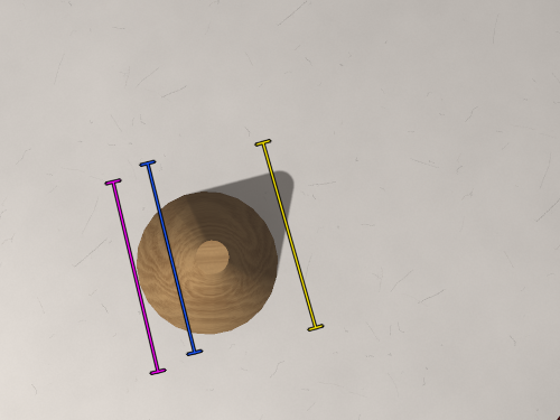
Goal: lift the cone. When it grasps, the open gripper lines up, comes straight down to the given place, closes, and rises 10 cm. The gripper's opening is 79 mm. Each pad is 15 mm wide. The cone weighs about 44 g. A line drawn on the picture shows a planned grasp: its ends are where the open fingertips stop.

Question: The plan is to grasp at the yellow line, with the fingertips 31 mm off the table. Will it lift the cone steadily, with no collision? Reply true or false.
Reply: false
